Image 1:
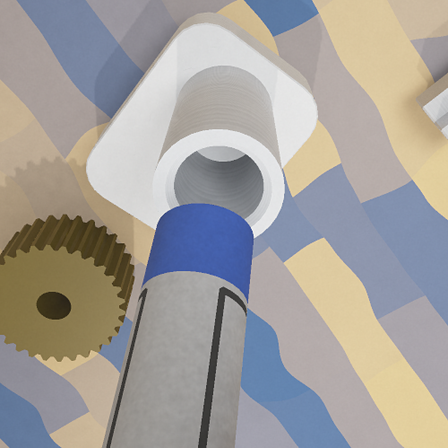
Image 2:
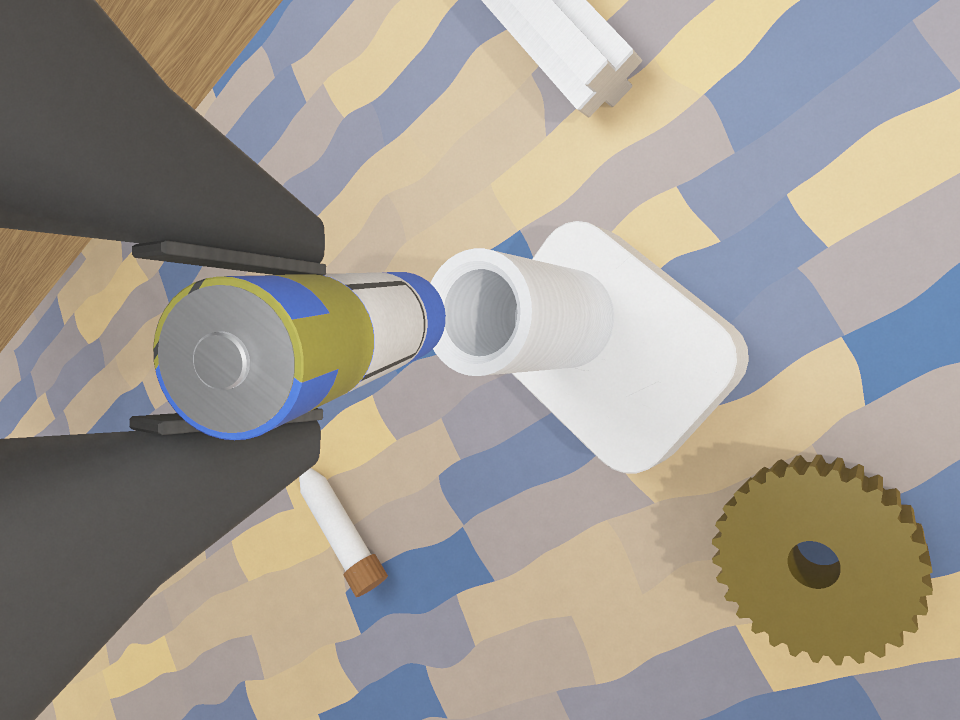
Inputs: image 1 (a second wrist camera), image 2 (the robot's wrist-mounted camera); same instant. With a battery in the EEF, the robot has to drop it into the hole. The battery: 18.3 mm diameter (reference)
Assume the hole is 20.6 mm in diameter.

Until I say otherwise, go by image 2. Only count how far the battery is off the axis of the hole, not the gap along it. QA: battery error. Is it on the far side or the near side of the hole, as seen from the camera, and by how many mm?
Far side, 3 mm
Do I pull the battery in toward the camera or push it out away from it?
Pull it in toward the camera, 3 mm.
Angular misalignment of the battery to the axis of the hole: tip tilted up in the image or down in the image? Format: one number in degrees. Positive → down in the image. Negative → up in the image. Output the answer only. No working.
-5
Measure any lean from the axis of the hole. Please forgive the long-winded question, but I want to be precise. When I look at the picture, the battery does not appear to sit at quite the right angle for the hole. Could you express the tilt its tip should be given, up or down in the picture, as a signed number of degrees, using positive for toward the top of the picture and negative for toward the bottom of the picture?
-5°
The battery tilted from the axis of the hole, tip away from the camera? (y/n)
Yes
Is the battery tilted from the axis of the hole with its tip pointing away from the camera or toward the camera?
Away
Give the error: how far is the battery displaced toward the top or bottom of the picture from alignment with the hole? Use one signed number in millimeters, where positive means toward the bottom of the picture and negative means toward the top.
+2 mm
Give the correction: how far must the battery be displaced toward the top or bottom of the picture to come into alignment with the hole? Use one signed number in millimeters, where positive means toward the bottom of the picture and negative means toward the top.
-2 mm
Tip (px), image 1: (205, 233)
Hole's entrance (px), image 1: (218, 190)
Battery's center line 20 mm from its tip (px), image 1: (188, 333)
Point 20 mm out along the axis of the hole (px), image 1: (215, 238)
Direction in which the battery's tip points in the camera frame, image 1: [0.06, -0.67, 0.74]
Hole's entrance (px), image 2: (475, 312)
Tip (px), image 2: (403, 316)
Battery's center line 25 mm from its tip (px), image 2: (358, 327)
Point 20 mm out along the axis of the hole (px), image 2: (423, 309)
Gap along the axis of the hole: 23 mm
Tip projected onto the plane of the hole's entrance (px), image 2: (464, 319)
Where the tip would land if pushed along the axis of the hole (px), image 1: (210, 178)
